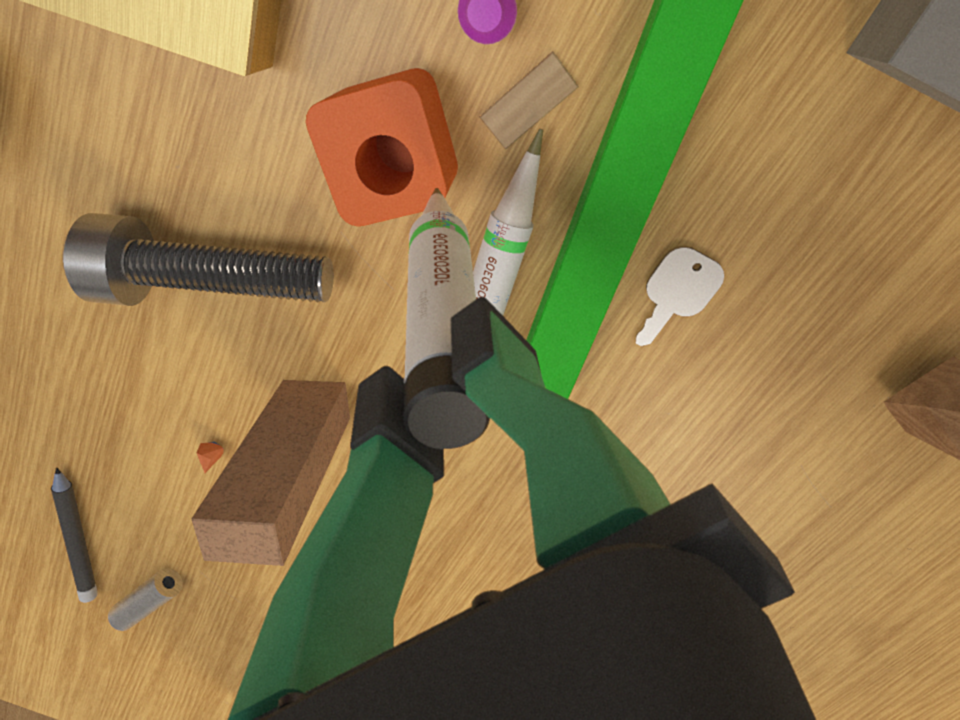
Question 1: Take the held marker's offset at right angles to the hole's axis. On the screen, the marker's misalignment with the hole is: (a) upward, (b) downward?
(b) downward

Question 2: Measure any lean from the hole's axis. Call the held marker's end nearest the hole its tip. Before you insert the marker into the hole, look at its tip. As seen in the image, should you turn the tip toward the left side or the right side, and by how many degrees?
The right side, 9 degrees

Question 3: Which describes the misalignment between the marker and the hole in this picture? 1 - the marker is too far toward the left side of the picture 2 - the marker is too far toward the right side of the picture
2

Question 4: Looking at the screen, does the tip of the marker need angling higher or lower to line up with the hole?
Lower
